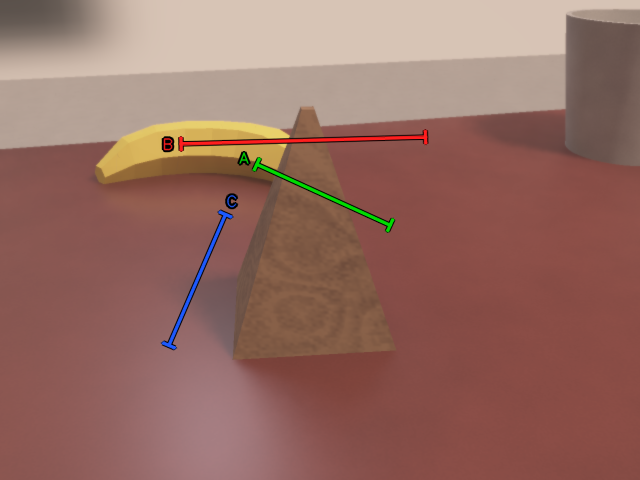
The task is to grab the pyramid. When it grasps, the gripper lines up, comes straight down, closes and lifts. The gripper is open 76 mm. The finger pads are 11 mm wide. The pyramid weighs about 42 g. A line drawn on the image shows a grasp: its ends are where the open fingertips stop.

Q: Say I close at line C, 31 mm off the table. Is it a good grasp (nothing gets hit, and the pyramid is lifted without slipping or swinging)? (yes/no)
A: no
